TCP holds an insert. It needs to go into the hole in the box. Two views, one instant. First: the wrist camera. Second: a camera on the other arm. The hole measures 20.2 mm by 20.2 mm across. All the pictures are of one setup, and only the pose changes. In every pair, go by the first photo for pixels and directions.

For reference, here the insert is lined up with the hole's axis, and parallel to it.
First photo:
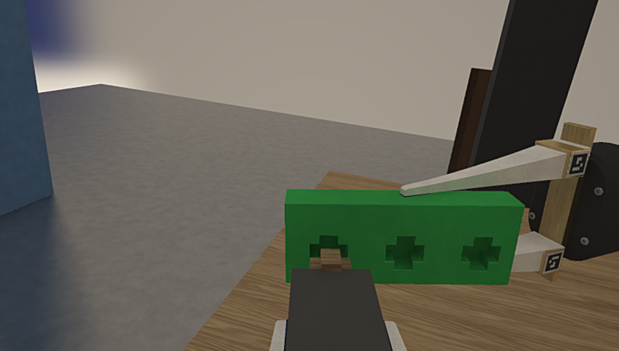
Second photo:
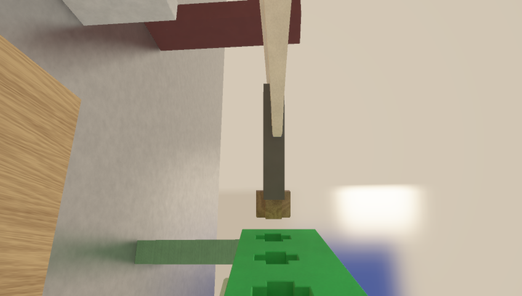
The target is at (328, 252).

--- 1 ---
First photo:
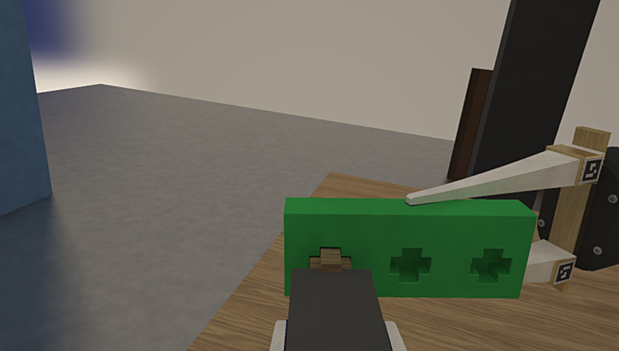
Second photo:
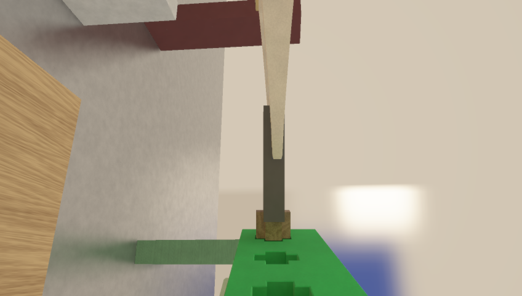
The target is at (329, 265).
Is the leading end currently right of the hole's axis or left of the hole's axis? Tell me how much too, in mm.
Left, 0.2 mm
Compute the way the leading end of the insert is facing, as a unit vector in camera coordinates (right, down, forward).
[0.00, -0.34, 0.94]

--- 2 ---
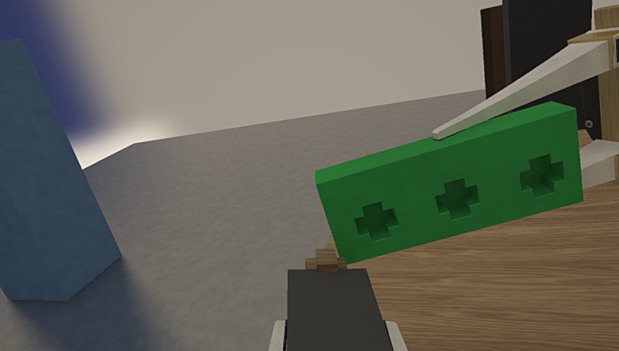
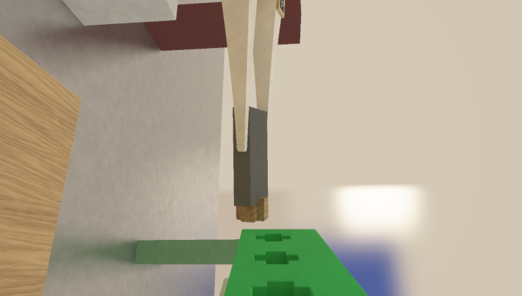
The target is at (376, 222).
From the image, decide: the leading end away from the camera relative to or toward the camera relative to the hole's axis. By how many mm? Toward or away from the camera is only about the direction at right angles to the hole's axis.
Away, 15.7 mm
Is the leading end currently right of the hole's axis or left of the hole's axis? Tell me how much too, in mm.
Left, 29.4 mm
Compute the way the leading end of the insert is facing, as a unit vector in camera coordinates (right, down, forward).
[-0.05, -0.34, 0.94]

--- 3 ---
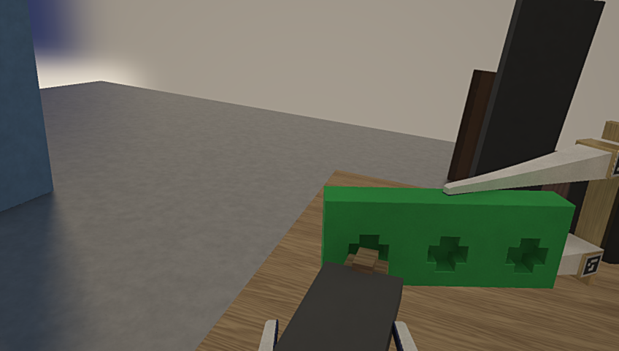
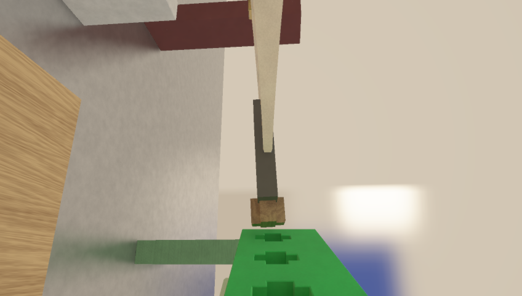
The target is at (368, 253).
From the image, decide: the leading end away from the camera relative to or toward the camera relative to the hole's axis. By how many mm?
Away, 2.4 mm
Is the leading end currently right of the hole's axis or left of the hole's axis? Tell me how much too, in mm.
Left, 1.5 mm
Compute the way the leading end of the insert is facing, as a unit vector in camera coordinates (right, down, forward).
[0.35, -0.35, 0.86]
